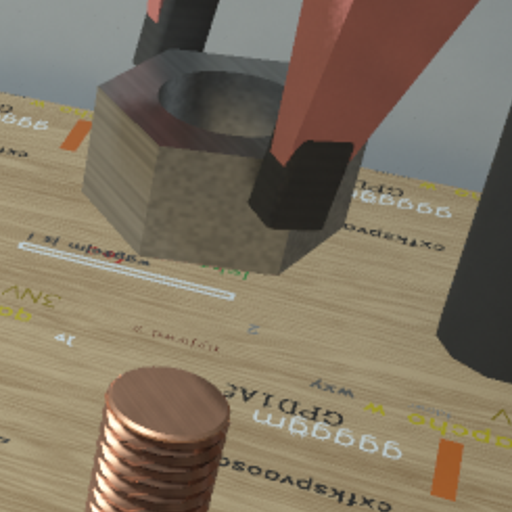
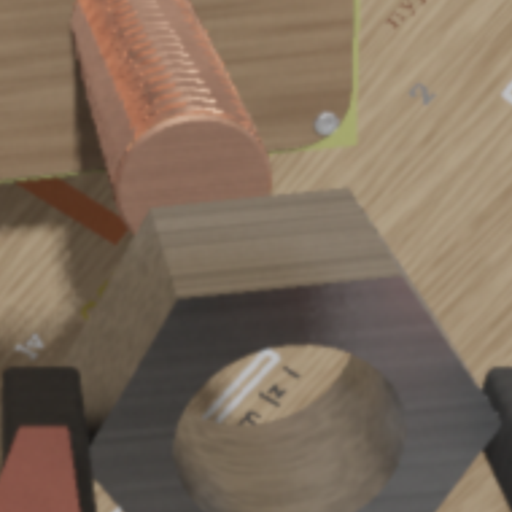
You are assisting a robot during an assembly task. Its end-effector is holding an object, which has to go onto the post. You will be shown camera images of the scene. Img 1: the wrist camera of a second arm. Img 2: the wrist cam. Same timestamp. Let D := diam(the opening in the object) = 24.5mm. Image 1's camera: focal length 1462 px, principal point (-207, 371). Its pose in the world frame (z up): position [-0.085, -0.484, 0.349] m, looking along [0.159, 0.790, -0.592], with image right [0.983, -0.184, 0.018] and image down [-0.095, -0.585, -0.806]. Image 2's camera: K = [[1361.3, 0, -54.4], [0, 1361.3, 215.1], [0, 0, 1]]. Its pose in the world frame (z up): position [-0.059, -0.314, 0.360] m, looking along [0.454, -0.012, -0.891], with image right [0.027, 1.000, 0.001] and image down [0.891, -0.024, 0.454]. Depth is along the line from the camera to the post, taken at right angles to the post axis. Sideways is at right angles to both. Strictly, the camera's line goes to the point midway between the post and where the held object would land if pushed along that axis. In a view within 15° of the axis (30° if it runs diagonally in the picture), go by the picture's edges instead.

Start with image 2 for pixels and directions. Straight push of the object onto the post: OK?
Yes. It's lined up and straight, so slide it straight on.
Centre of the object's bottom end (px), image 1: (210, 210)
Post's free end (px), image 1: (169, 399)
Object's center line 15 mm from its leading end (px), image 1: (226, 132)
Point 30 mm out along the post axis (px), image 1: (197, 265)
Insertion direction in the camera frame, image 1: [-0.02, 0.81, 0.59]
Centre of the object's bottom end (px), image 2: (250, 340)
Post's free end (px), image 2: (194, 188)
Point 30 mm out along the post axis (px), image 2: (232, 291)
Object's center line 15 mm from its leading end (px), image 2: (278, 413)
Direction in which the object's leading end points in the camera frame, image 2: [0.00, -0.45, 0.89]
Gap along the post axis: 41 mm
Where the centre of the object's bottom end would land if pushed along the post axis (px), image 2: (194, 189)
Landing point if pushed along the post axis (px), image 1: (169, 399)
